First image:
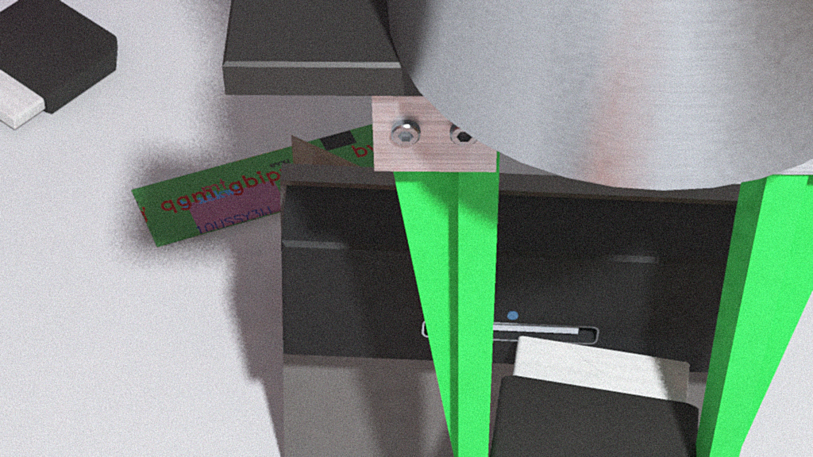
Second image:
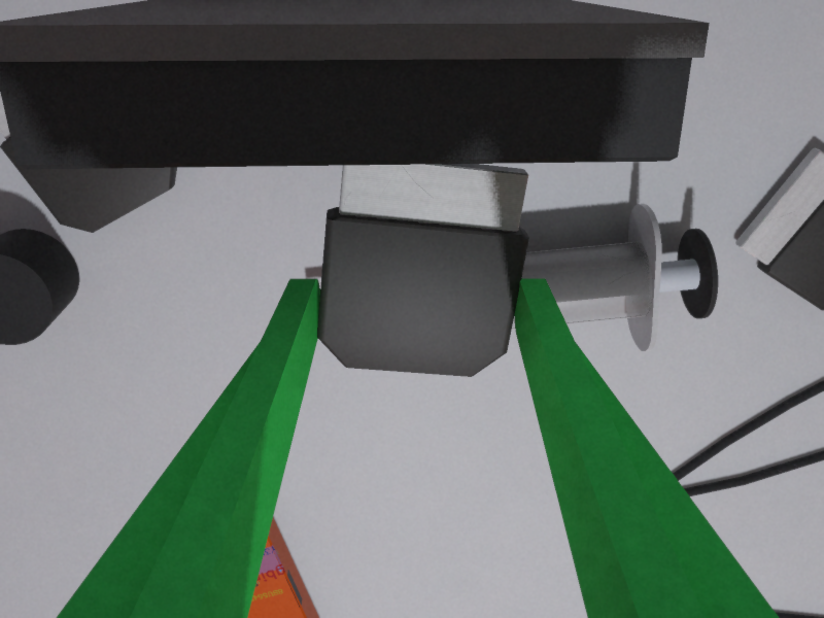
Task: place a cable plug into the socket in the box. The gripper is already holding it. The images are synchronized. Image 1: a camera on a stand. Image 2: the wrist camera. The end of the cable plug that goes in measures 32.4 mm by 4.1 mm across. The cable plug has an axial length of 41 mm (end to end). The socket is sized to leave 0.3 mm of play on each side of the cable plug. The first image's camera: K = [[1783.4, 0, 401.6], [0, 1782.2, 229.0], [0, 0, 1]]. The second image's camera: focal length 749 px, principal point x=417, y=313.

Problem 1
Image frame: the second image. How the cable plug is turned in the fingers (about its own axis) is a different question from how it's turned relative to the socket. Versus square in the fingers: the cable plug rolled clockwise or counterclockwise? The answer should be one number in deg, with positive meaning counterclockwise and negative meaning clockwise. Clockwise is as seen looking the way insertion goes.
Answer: -5

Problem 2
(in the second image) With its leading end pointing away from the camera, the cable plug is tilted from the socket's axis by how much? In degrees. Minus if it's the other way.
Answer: 0

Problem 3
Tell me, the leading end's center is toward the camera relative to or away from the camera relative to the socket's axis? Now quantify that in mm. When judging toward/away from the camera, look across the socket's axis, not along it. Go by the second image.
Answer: 0.1 mm away

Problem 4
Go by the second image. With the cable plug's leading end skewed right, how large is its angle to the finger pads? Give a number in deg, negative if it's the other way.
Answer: 7

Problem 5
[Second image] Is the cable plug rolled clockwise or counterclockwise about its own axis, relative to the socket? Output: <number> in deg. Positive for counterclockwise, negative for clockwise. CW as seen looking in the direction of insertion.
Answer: -2
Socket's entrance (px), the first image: x=510, y=331
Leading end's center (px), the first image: x=602, y=355
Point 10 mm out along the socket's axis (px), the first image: x=511, y=373
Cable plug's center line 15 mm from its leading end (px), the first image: x=596, y=418
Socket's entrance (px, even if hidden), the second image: x=335, y=135
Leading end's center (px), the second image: x=437, y=161
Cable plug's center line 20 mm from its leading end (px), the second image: x=422, y=268
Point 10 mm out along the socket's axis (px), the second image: x=338, y=192
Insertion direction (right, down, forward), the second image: [0.00, -0.91, -0.42]
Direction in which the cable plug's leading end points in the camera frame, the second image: [0.13, -0.91, -0.40]
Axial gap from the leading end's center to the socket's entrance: 4.7 mm
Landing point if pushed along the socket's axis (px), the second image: x=437, y=134
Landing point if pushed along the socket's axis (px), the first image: x=601, y=335

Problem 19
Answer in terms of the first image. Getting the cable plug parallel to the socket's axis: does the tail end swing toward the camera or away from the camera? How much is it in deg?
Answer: 1° away

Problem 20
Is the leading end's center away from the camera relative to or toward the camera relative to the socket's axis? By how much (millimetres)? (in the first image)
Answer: 2.2 mm away
